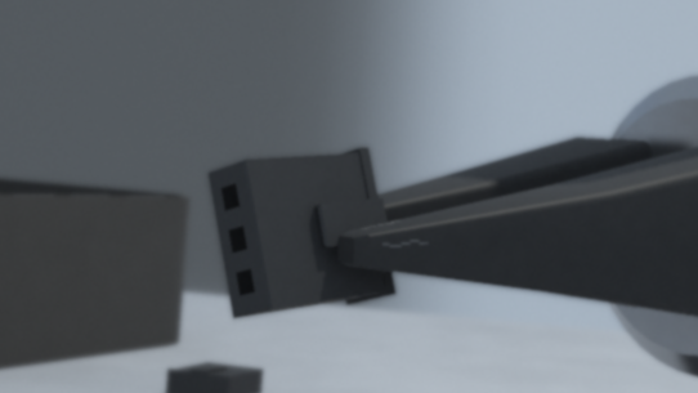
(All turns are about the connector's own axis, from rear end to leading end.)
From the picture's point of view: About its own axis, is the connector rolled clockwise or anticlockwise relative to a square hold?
Anticlockwise
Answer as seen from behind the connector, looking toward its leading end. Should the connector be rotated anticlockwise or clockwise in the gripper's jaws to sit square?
Anticlockwise
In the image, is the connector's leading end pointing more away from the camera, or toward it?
Toward
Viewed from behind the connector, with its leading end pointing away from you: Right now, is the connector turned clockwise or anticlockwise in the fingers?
Clockwise
